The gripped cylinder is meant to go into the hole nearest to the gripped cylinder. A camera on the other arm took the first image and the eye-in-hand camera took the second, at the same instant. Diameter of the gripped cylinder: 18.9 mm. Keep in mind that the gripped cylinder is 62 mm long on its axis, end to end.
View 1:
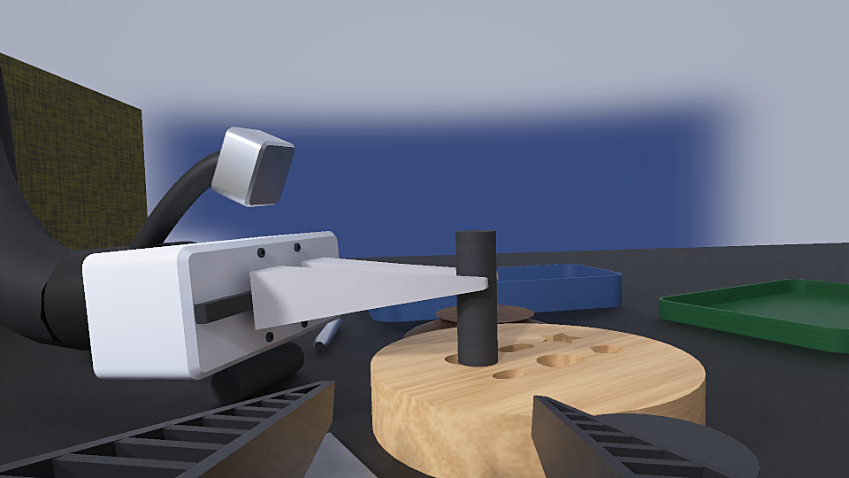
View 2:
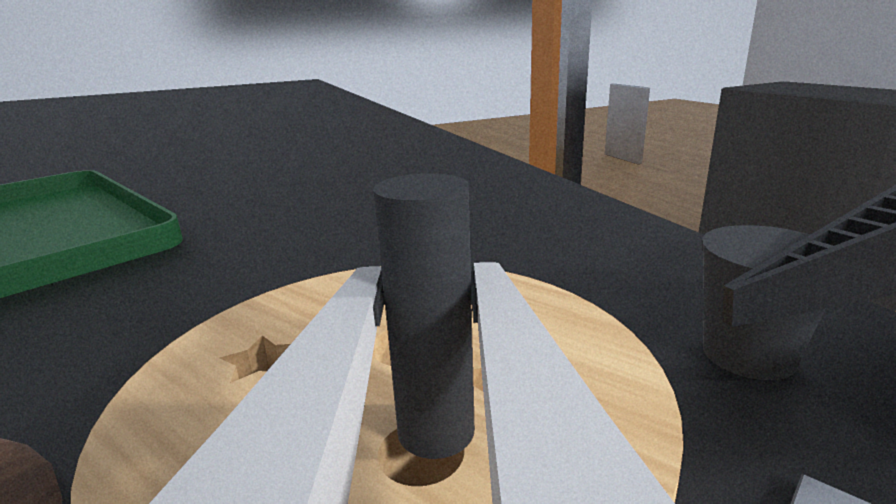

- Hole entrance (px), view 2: x=421, y=451
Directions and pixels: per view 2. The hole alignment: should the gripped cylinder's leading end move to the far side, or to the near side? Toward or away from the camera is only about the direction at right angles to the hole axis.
Near side
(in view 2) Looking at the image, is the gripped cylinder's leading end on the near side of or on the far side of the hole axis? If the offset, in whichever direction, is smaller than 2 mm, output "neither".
Far side
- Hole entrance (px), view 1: x=465, y=358
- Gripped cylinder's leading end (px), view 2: x=436, y=429
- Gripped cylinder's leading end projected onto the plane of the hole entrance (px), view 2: x=436, y=430
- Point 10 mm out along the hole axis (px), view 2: x=418, y=417
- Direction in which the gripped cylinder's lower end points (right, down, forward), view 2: [0.04, 0.92, 0.39]
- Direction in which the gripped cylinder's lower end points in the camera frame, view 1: [0.02, 1.00, 0.06]
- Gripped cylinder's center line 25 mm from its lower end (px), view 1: x=476, y=309
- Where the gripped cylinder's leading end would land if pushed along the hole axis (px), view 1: x=477, y=361
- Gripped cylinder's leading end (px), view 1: x=477, y=361
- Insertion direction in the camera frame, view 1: [0.02, 1.00, 0.06]
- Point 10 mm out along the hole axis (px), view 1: x=465, y=338
